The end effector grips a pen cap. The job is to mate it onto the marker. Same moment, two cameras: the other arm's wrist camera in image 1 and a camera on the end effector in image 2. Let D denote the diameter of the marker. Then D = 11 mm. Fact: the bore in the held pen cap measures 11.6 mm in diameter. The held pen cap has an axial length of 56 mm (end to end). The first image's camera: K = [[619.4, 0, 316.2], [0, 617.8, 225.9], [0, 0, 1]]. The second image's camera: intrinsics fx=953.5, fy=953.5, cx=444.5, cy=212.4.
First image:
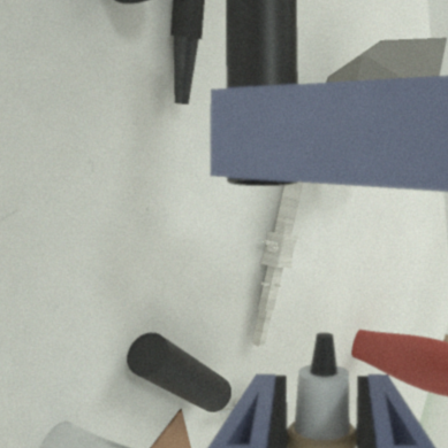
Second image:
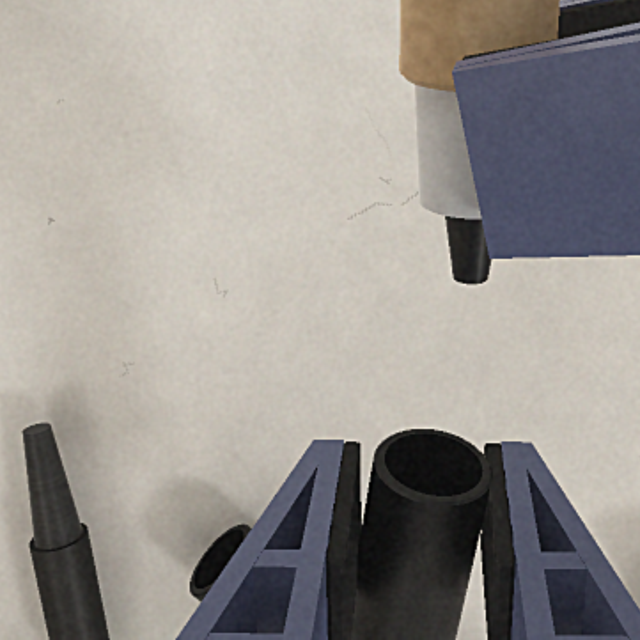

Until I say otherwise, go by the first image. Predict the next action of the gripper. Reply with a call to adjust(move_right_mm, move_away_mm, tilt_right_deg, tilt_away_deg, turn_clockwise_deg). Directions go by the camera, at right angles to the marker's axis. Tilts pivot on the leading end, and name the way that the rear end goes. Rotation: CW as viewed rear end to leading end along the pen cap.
adjust(12.6, -5.1, 2, -9, 0)
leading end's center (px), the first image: (263,182)
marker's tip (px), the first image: (324,334)
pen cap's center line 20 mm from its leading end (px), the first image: (262,81)
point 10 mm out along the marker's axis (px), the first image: (326,284)
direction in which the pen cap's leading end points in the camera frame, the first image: [0.01, 1.00, -0.04]
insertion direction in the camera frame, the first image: [-0.03, 0.99, 0.11]
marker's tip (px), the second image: (470,277)
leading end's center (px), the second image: (433,463)
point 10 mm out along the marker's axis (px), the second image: (467,372)
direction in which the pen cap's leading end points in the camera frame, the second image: [0.17, -0.91, -0.37]
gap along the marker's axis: 28.9 mm
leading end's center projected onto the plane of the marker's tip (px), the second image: (438,229)
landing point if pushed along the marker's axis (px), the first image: (260,326)
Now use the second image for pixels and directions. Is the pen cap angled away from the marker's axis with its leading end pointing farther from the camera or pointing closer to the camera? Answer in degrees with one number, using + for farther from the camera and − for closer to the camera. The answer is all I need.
-3
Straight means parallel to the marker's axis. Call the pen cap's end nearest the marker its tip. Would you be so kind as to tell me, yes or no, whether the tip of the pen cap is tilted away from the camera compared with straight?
No
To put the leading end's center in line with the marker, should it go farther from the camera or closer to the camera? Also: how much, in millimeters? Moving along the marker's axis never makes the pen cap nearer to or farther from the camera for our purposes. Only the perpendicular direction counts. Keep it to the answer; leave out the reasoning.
13.2 mm closer
